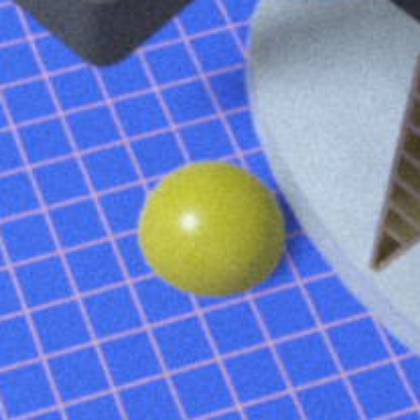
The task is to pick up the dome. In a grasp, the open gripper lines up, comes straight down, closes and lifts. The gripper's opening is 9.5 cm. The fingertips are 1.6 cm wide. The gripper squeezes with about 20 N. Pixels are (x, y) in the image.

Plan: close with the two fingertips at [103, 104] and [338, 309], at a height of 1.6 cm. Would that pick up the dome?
No
